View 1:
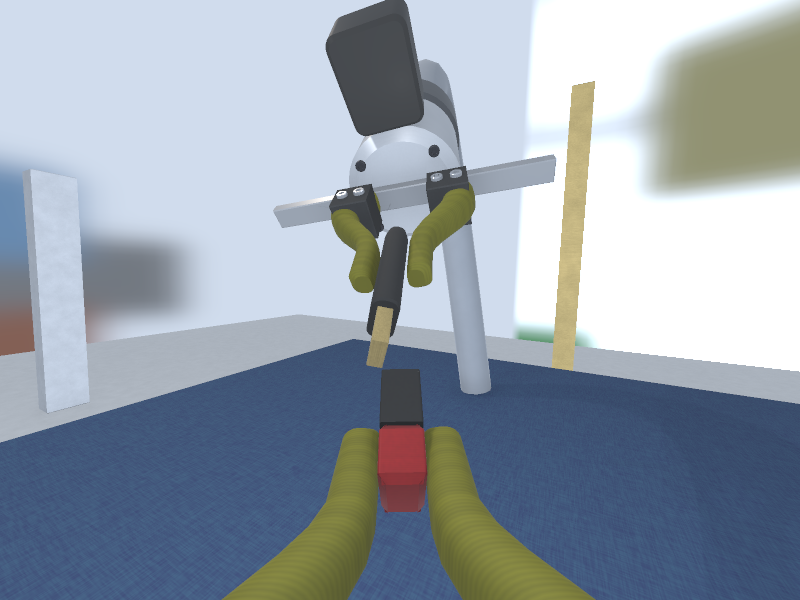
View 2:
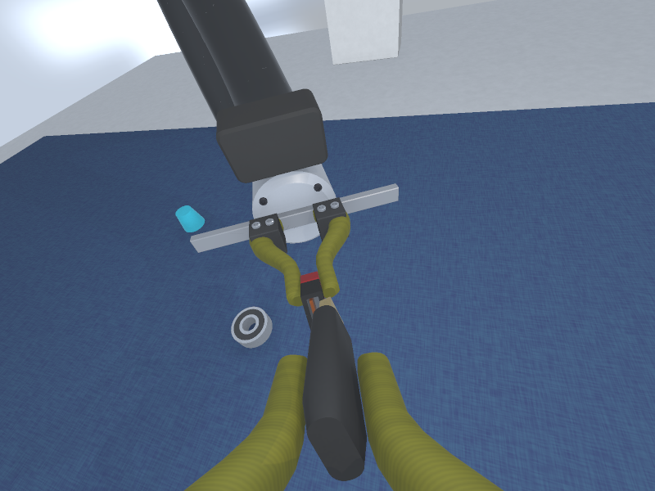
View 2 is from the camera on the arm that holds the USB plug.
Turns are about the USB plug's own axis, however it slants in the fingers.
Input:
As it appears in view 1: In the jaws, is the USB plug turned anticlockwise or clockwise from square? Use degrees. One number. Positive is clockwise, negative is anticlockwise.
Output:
23
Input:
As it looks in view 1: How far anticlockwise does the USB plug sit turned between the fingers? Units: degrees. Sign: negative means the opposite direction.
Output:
-23
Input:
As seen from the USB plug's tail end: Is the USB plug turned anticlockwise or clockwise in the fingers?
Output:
Anticlockwise
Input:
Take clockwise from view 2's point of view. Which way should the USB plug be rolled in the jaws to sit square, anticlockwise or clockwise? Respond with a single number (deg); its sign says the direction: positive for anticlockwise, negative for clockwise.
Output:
-23
